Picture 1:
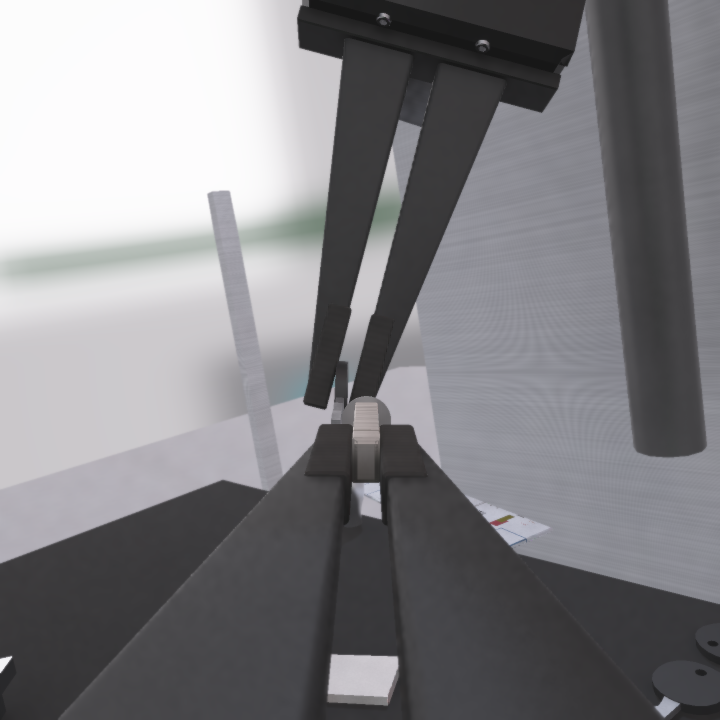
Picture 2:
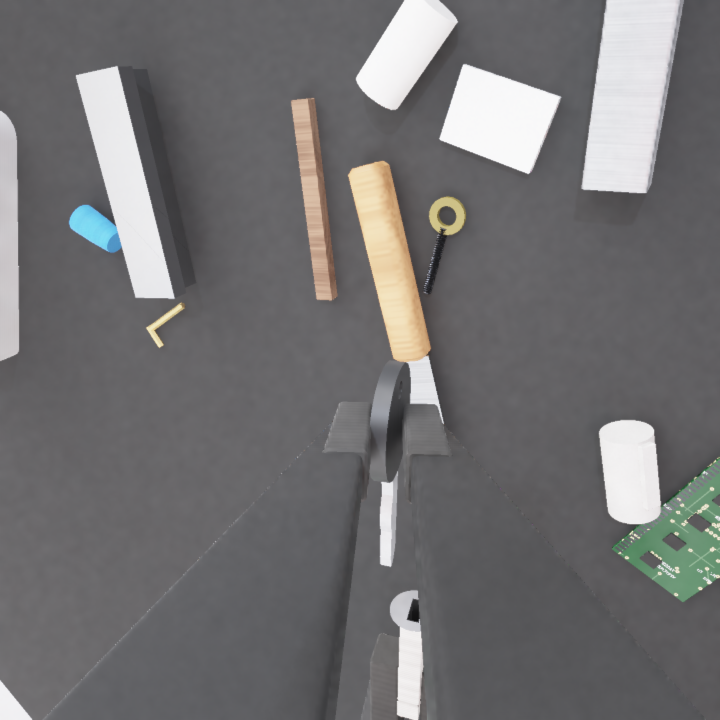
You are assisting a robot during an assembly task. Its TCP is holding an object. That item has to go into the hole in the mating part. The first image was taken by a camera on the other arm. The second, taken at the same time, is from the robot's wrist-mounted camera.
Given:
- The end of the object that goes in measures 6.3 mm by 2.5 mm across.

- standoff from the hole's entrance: 9.8 mm
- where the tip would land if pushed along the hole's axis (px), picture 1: (333, 432)
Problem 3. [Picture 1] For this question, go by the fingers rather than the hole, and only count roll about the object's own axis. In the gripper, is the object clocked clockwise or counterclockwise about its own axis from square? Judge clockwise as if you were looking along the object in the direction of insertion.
clockwise
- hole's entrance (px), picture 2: (415, 610)
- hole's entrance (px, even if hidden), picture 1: (366, 420)
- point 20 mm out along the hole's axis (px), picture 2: (418, 546)
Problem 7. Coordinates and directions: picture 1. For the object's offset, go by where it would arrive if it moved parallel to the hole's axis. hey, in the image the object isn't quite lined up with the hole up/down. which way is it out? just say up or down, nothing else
down
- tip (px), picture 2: (386, 562)
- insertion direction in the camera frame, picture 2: [0.00, 0.90, 0.44]
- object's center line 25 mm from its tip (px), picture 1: (339, 407)
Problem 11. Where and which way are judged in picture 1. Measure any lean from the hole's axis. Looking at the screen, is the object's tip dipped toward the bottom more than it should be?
No
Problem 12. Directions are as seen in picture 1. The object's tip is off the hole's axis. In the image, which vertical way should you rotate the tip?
Down
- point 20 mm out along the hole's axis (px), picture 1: (366, 403)
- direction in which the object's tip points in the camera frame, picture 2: [-0.01, 0.92, 0.40]
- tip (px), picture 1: (335, 423)
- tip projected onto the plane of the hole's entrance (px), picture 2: (386, 592)
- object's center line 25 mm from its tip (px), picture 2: (389, 474)
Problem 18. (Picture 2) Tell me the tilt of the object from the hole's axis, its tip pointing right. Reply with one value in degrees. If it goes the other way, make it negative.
0
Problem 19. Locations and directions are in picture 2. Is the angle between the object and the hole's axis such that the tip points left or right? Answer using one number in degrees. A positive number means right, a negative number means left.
0
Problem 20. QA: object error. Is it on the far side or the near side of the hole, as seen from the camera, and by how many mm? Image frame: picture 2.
Far side, 4.9 mm
